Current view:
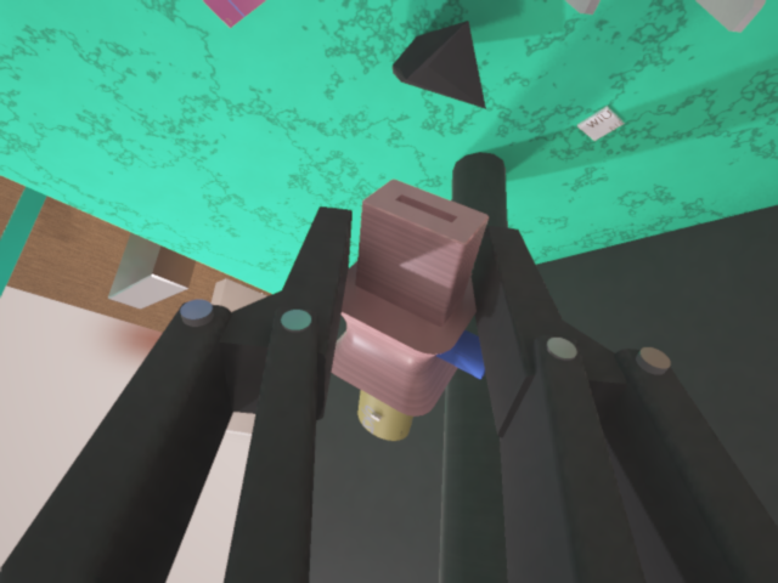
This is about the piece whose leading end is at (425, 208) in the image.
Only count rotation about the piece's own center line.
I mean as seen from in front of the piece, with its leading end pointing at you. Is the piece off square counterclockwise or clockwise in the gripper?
Clockwise
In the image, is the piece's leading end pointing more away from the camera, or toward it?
Toward
